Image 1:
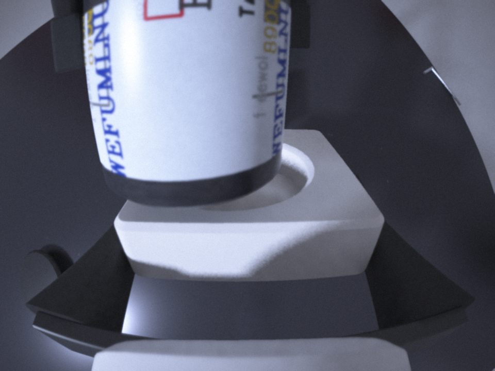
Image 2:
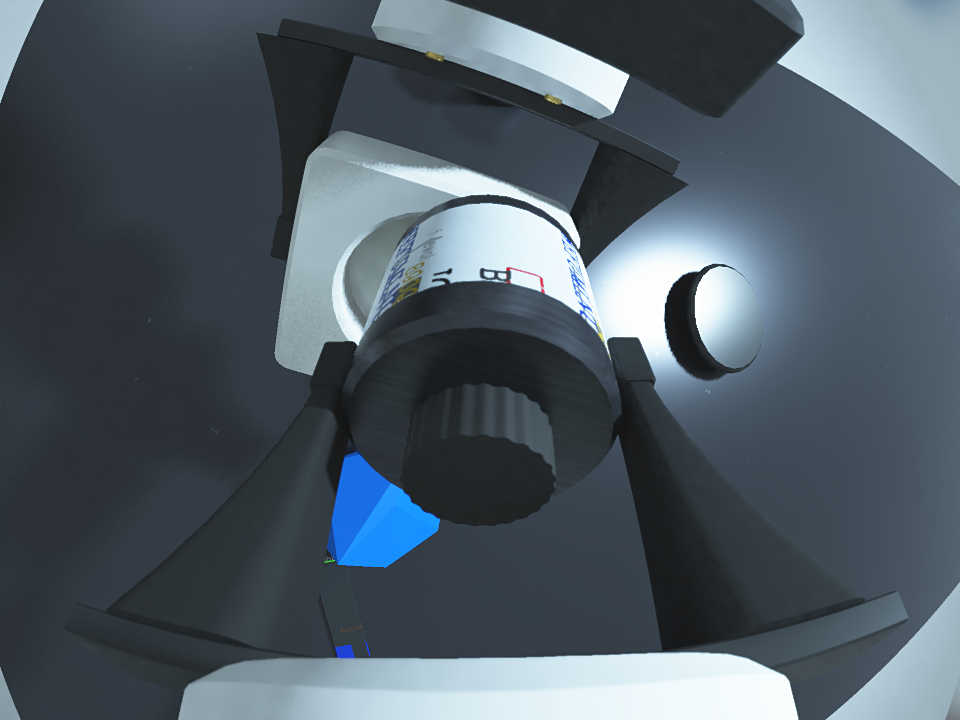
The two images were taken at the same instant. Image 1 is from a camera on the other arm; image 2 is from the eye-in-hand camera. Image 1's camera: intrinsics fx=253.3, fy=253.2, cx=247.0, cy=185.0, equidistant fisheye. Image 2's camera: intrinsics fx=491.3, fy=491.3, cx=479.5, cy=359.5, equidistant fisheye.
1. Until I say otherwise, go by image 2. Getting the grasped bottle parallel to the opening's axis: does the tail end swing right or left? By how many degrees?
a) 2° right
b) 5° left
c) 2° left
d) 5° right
a
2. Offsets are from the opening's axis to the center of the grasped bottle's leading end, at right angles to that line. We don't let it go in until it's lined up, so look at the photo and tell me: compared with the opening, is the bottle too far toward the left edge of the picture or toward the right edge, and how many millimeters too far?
Toward the right edge, 16.6 mm
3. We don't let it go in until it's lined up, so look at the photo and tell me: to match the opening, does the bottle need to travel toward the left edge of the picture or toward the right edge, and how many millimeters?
Toward the left edge, 16.6 mm
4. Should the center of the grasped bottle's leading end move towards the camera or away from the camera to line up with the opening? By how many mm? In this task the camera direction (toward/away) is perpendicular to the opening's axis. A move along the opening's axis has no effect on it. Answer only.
14.9 mm away
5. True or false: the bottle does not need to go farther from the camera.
False
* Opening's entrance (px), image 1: [232, 163]
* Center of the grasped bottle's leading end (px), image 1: [192, 162]
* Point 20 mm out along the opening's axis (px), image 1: [230, 114]
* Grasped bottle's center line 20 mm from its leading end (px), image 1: [188, 101]
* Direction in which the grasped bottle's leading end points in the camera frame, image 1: [-0.02, 0.87, 0.49]
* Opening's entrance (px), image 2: [431, 305]
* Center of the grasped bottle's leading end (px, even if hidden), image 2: [486, 283]
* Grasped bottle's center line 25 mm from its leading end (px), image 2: [484, 334]
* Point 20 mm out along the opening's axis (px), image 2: [425, 343]
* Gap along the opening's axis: 9.4 mm
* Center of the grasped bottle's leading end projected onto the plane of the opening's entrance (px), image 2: [486, 268]
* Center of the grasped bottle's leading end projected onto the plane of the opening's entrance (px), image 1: [195, 187]
